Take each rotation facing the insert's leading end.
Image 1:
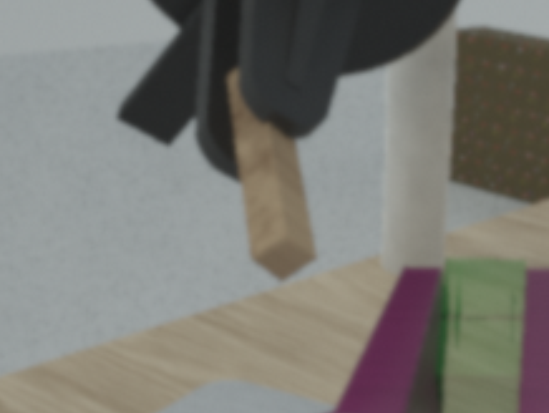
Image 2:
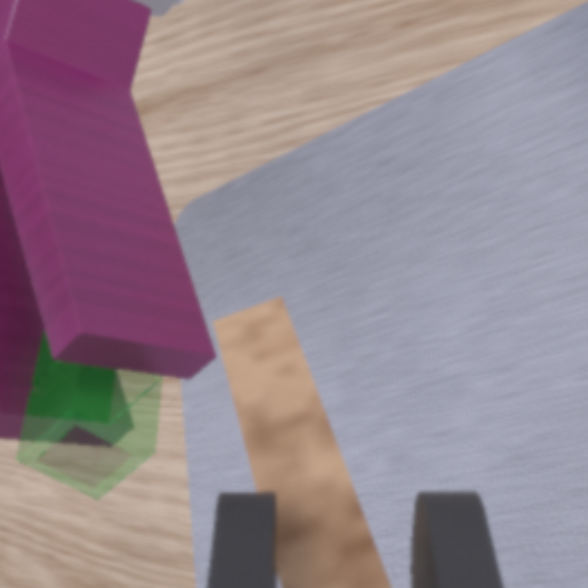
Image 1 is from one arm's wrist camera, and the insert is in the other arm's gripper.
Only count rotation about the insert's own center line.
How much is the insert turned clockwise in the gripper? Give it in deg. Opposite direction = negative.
17
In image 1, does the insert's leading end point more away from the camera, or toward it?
toward
